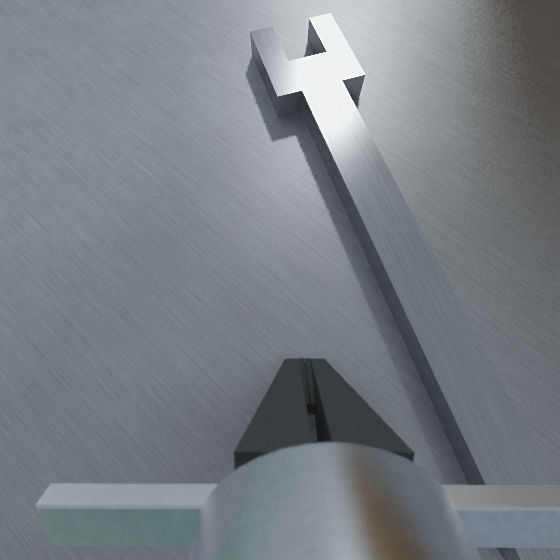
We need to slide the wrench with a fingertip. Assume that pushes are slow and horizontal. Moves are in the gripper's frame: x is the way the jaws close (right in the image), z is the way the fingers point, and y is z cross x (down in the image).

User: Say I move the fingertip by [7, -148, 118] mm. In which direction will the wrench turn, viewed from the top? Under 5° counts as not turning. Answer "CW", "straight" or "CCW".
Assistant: CW

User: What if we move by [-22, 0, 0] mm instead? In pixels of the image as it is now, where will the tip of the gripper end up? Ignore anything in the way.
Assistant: [253, 362]

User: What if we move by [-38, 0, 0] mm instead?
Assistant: [216, 362]

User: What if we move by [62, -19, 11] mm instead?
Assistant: [442, 311]
